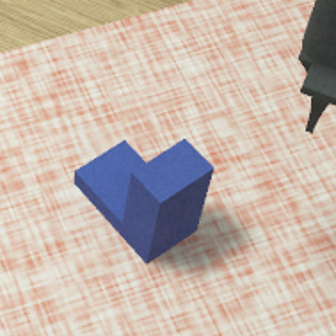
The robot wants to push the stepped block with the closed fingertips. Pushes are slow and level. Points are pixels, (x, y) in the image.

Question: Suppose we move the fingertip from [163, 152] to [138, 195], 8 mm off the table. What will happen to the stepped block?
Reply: It slides, and turns counterclockwise by about 30° (seen from above).
